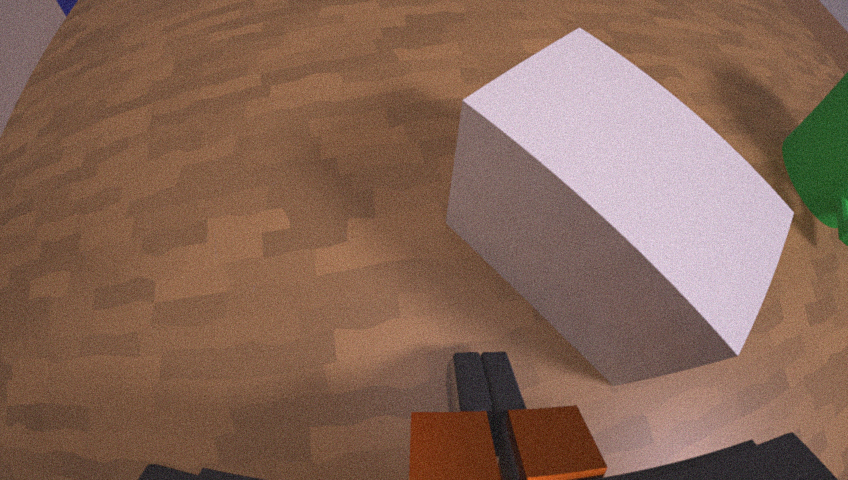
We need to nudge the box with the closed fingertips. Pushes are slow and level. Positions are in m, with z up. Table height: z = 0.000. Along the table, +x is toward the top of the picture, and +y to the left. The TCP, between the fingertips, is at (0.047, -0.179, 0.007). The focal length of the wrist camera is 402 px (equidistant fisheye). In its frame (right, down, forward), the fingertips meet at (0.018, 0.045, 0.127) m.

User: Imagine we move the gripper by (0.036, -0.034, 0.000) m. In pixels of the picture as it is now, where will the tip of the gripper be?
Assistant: (563, 272)

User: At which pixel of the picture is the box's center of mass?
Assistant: (609, 216)

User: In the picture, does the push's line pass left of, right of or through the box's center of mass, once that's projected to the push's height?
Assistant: Through it

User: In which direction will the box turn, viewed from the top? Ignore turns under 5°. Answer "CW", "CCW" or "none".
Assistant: none

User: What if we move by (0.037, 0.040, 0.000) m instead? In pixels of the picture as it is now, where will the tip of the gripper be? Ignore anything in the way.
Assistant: (362, 270)

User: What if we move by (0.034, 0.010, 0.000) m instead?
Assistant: (445, 278)
